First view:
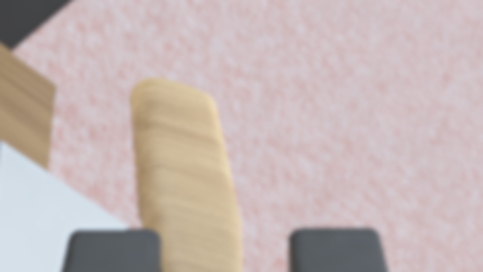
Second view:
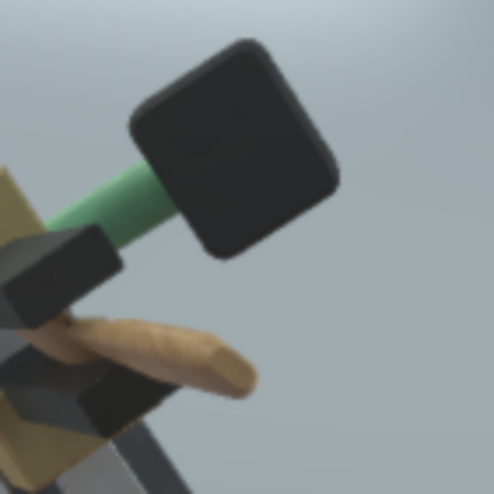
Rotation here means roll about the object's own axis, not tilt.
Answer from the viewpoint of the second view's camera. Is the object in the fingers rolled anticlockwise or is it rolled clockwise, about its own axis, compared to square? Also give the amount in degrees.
19.6° anticlockwise
